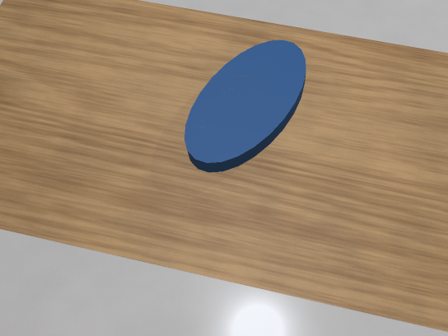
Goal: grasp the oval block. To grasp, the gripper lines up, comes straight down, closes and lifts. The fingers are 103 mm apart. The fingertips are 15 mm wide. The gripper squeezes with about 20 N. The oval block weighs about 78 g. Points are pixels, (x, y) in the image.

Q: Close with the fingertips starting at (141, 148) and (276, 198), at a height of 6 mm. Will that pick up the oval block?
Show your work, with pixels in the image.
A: Way in: clear.
The fingers overlap it by 8 mm from their tips.
They meet a corner or a slope.
That's too steep for friction to hold.
Answer: No.
